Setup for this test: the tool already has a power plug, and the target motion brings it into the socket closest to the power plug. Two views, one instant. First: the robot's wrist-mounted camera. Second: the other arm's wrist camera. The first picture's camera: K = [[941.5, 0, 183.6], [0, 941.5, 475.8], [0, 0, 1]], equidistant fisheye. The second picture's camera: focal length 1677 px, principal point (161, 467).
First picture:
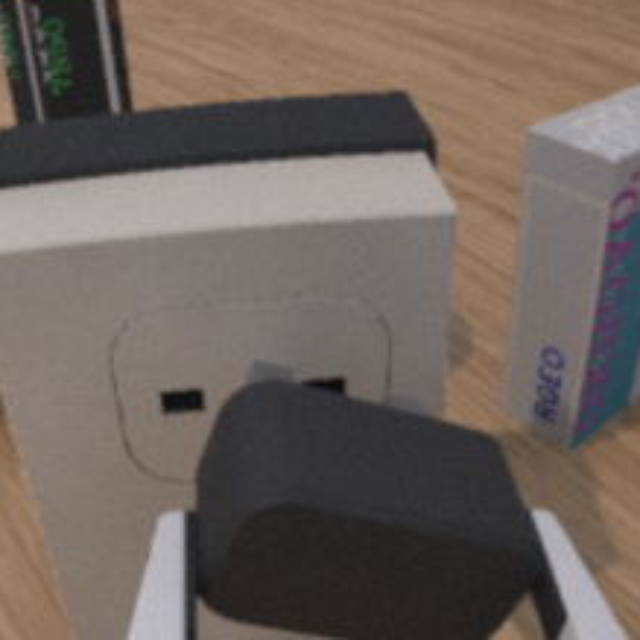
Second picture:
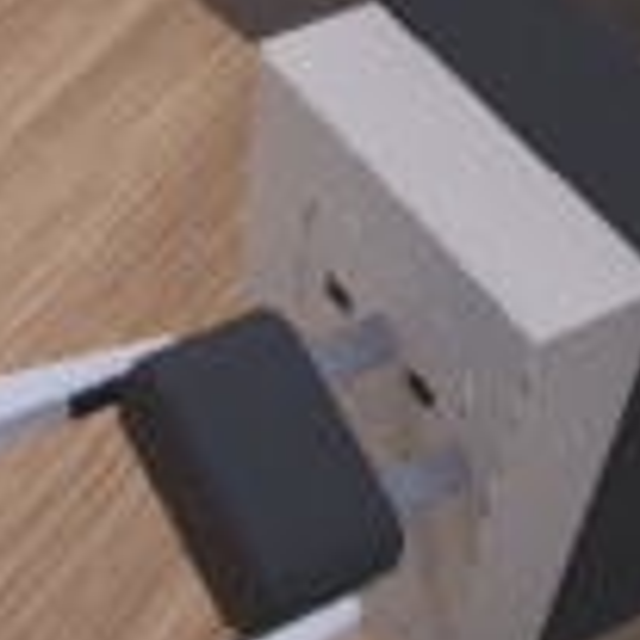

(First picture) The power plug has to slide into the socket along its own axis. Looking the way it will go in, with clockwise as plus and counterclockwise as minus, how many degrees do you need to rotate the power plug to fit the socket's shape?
-22.1°
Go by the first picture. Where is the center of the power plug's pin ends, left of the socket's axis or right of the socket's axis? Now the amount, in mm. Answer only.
Right, 13 mm
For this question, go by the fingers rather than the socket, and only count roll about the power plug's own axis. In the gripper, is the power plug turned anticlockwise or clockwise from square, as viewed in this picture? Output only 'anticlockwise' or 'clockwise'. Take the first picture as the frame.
clockwise
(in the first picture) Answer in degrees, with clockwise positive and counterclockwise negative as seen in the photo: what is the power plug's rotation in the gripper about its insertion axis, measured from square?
+16.1°
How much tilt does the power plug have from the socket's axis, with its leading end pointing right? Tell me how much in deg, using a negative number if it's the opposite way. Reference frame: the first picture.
-0.1
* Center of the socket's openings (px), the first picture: (253, 395)
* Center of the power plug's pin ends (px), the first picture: (335, 389)
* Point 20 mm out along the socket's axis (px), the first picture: (262, 482)
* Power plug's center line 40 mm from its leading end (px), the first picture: (375, 583)
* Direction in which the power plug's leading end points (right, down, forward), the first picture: [0.00, -0.66, 0.75]
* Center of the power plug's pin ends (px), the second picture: (425, 397)
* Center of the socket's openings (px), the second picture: (378, 341)
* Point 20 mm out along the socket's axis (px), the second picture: (266, 389)
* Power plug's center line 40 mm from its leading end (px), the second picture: (191, 502)
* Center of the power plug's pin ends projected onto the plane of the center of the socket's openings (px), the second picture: (426, 396)
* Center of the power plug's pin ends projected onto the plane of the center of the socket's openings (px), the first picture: (335, 388)
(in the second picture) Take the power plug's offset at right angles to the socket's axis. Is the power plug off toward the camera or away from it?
toward
